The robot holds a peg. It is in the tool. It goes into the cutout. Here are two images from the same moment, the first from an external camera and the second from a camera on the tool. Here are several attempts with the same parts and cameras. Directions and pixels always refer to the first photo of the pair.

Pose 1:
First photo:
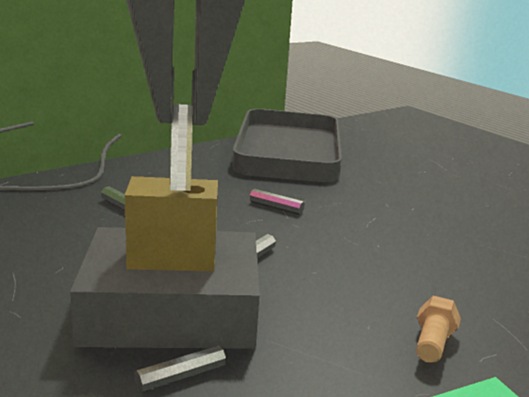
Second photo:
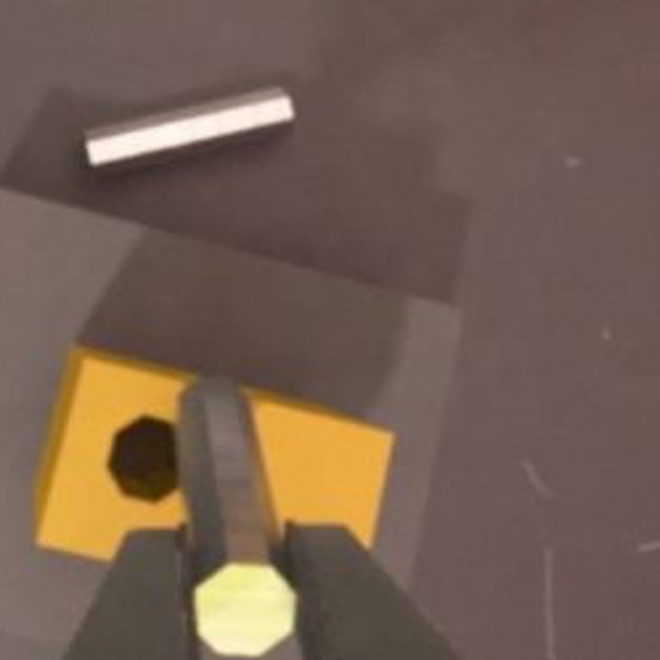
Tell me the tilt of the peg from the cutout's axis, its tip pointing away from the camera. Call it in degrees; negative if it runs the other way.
-22
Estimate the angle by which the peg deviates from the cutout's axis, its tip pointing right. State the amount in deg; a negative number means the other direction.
-1
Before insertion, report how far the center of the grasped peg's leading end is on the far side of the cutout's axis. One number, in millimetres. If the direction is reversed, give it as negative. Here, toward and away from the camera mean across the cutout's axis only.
-8.3
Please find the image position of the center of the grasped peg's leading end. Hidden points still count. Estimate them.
(180, 190)
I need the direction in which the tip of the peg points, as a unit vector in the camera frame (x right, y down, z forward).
[-0.03, 1.00, 0.04]
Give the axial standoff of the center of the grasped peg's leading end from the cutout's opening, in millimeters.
2.8 mm

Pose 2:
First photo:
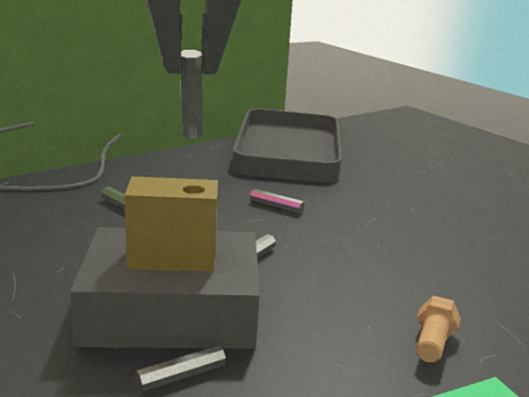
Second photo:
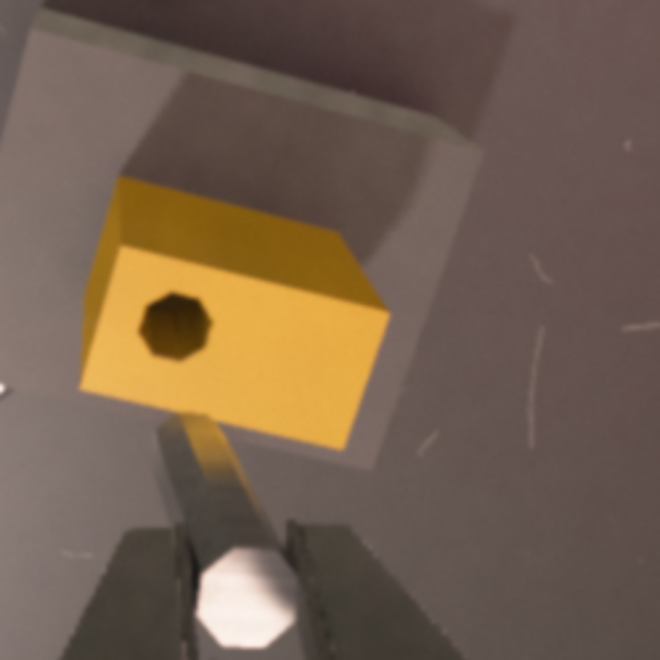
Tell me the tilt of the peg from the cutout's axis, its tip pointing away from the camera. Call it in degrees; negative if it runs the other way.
10
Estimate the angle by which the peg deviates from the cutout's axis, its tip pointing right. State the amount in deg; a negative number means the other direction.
2
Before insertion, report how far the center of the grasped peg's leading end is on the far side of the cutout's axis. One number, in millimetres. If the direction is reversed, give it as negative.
5.9
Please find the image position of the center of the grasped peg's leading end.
(192, 133)
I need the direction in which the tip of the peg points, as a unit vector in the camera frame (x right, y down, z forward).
[-0.08, 0.83, 0.55]
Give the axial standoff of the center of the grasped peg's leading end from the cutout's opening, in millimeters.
29.3 mm
